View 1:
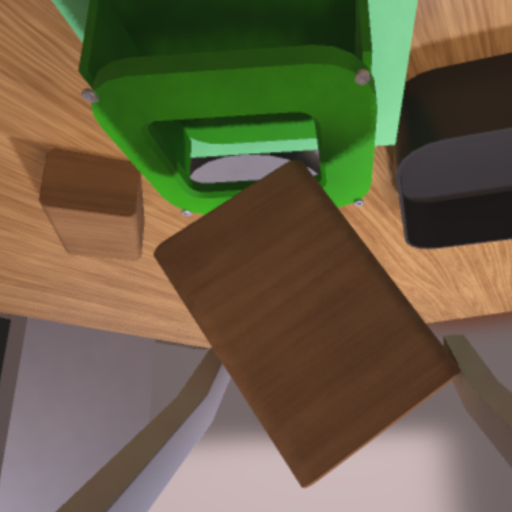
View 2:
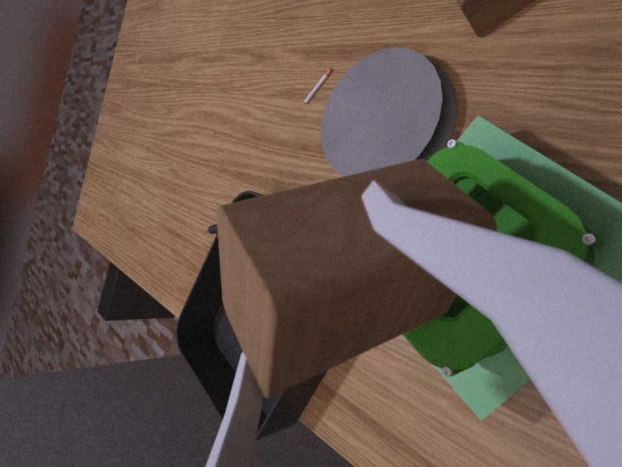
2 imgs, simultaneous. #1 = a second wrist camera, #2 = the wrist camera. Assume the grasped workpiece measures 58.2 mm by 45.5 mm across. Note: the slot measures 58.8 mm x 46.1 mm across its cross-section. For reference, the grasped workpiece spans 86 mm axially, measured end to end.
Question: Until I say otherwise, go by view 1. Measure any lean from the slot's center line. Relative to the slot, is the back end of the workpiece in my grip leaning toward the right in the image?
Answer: Yes

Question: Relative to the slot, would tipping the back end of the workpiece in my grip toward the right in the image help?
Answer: No
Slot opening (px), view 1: (244, 161)
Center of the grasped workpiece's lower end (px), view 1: (242, 227)
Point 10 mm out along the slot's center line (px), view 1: (243, 184)
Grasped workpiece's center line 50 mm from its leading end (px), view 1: (318, 336)
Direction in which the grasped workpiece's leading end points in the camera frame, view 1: [-0.58, -0.80, 0.17]
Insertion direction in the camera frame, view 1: [-0.05, -0.96, 0.27]
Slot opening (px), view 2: (454, 246)
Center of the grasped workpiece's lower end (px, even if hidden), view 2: (431, 239)
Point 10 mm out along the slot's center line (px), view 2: (446, 243)
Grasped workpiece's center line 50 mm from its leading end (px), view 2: (332, 274)
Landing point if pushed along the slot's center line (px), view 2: (454, 245)
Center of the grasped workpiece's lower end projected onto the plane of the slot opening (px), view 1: (243, 162)
